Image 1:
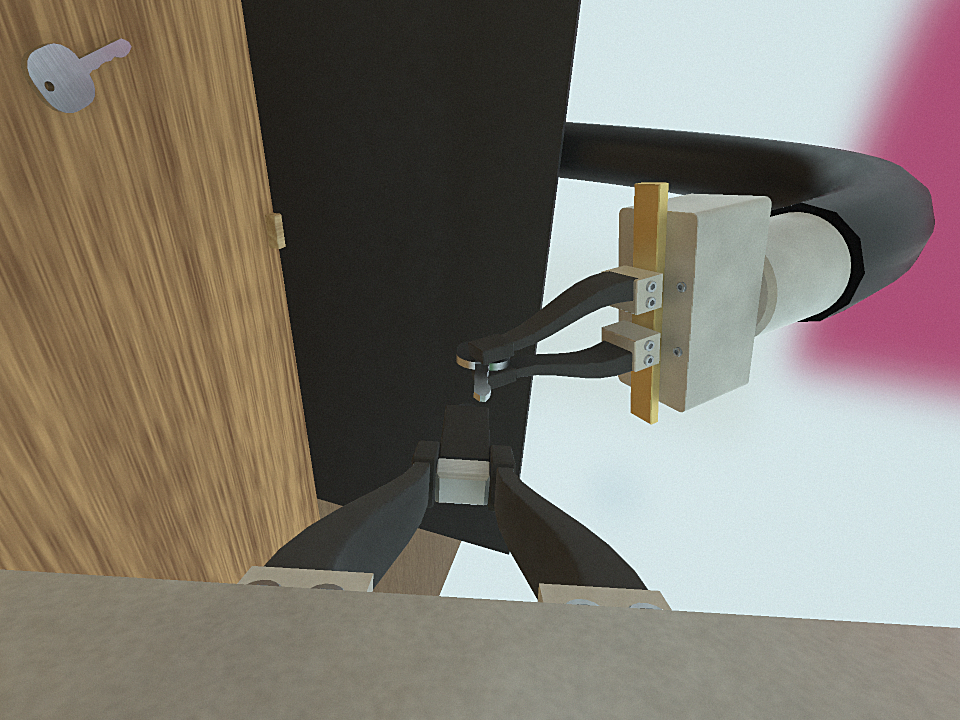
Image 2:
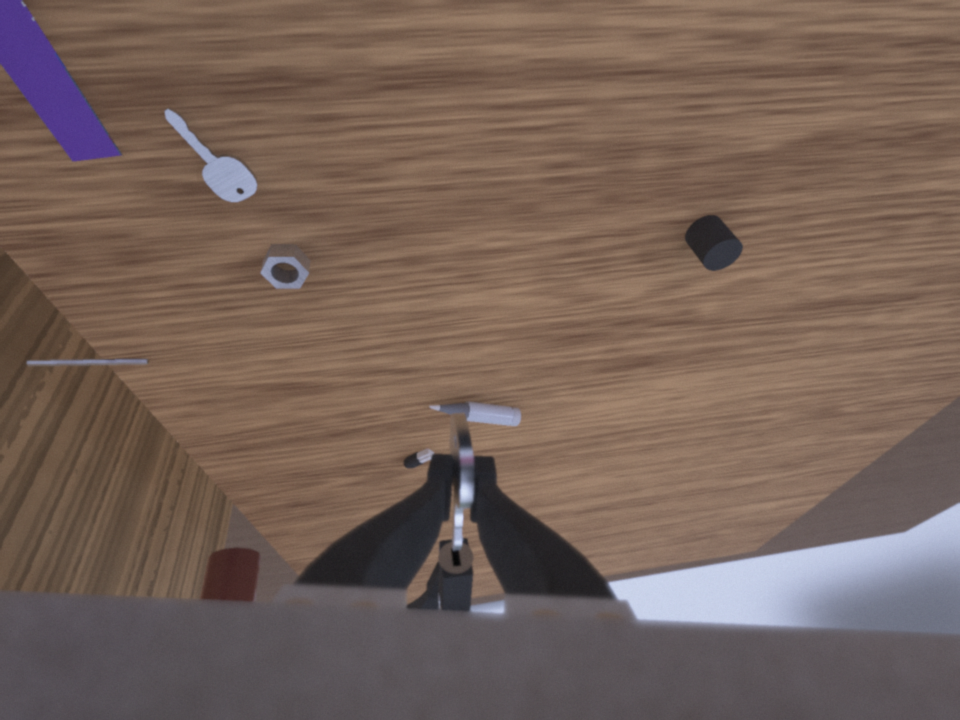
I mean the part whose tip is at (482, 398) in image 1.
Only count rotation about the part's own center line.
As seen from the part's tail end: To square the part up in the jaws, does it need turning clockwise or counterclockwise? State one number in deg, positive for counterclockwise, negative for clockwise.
-10
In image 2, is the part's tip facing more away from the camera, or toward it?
Away
